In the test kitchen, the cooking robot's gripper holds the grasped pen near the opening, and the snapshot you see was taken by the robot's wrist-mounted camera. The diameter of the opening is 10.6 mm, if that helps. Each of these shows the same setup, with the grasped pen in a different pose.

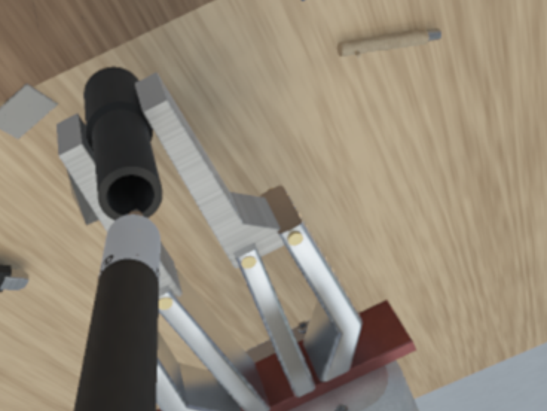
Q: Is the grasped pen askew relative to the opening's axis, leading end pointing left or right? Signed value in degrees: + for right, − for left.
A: 6

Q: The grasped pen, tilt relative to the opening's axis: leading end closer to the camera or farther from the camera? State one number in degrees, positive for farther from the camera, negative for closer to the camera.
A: 9

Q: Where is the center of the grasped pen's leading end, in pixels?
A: [136, 211]

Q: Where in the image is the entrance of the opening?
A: [130, 195]

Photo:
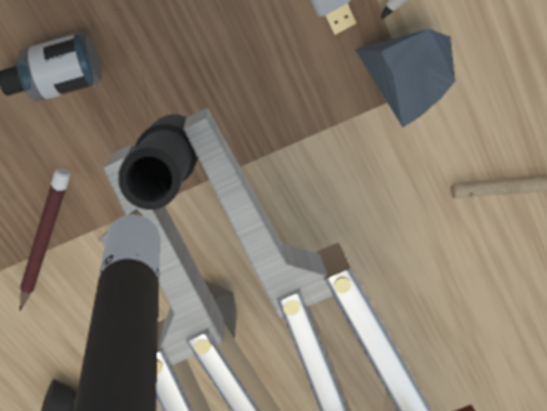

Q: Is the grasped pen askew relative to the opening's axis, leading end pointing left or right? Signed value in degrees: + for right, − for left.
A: -6

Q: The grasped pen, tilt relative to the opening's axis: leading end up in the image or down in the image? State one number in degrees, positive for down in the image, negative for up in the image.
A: -10

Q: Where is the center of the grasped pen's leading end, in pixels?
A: [136, 211]

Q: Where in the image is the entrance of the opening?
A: [149, 179]
